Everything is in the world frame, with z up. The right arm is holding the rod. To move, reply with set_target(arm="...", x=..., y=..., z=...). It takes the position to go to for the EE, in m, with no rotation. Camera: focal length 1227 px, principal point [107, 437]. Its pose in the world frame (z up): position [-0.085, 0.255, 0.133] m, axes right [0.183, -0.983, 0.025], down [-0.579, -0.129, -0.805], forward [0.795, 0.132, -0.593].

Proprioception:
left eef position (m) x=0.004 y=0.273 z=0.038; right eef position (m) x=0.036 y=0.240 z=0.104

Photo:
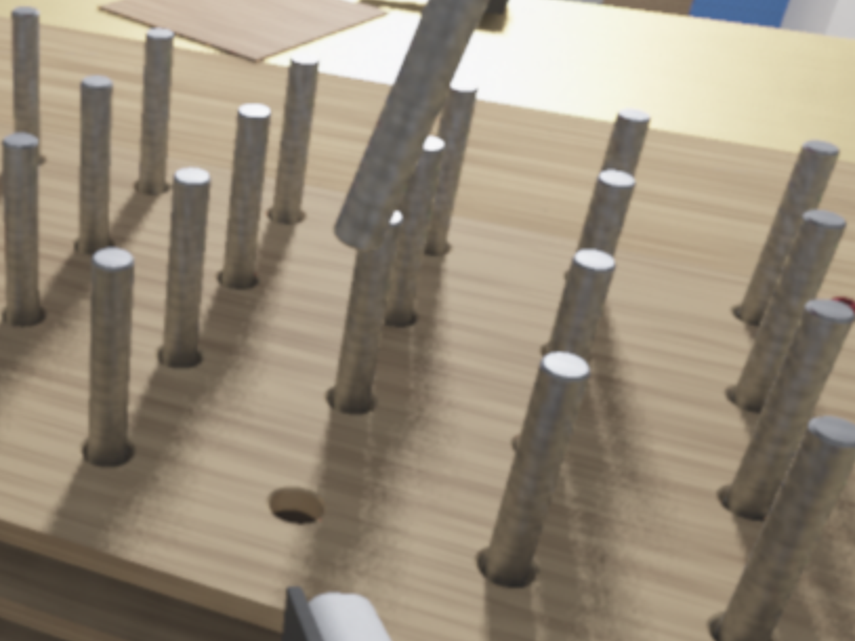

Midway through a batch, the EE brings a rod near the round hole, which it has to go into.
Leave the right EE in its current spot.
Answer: set_target(arm="right", x=0.036, y=0.240, z=0.104)
